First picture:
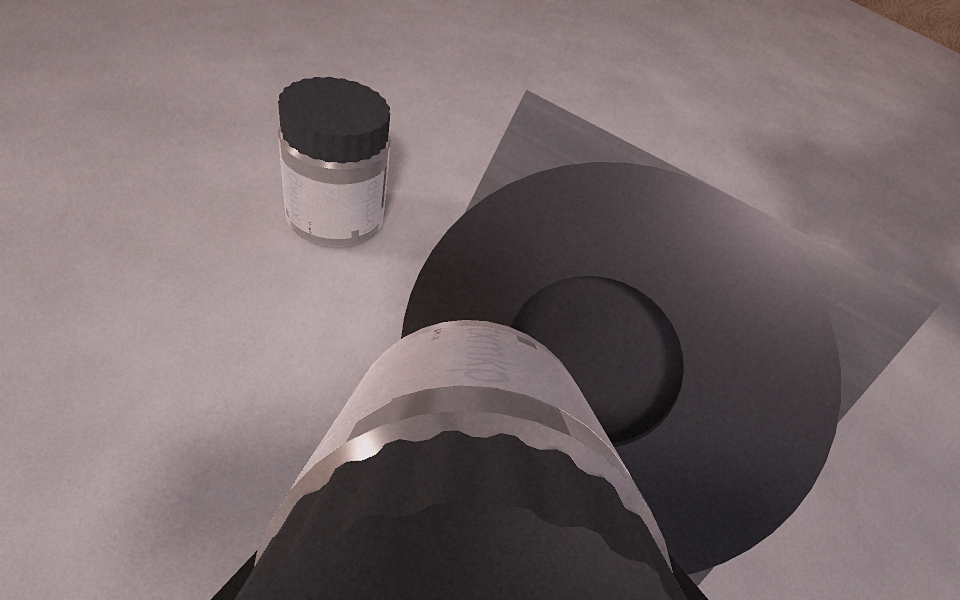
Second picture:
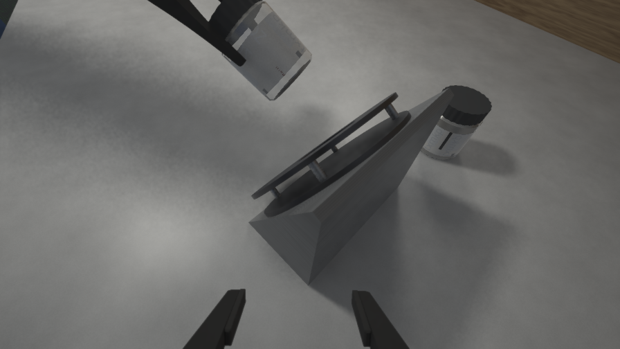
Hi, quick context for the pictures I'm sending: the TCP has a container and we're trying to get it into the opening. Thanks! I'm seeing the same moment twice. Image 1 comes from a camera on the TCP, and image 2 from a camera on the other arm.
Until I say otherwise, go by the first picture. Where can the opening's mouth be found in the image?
(588, 363)
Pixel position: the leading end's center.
(468, 432)
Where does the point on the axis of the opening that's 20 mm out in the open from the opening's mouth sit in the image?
(576, 386)
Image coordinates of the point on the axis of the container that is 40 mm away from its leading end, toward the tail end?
(464, 585)
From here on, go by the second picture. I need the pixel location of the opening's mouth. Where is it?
(325, 141)
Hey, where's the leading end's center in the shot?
(292, 80)
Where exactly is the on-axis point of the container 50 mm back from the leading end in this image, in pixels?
(236, 21)
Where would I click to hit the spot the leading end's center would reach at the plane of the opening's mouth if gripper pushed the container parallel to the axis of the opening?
(331, 136)
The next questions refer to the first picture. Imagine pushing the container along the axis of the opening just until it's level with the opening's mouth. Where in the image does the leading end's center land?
(532, 362)
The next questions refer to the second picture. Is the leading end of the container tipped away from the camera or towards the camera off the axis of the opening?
away
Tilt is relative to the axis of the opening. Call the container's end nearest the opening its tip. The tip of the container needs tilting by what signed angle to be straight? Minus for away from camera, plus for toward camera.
+18°
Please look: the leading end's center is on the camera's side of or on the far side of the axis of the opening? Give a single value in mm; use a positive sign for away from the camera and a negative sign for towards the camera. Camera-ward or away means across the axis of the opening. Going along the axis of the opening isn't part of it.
14.4
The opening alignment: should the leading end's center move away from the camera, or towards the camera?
towards
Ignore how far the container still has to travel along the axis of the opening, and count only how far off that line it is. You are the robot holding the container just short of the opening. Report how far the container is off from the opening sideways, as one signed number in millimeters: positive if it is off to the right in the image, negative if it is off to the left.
+5.4 mm
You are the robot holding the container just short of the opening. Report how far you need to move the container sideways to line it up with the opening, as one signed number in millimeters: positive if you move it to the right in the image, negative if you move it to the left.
-5.4 mm
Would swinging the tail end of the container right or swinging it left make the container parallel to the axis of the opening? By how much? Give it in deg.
right, 9°
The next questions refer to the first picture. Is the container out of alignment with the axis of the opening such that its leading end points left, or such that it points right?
left
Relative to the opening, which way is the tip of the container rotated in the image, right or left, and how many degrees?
Left, 21 degrees
